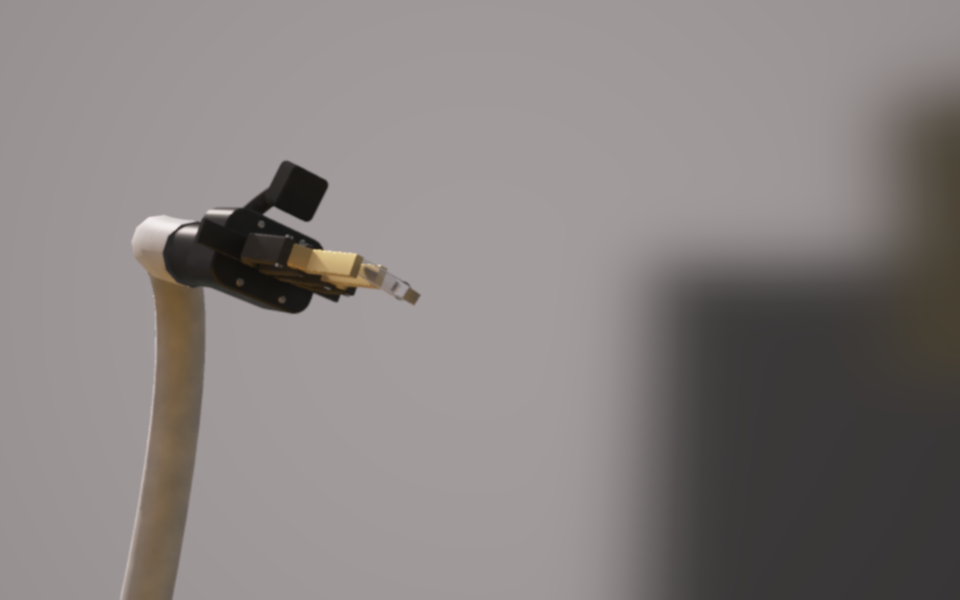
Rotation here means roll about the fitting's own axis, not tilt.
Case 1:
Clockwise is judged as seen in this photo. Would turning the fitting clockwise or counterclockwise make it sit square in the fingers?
Counterclockwise
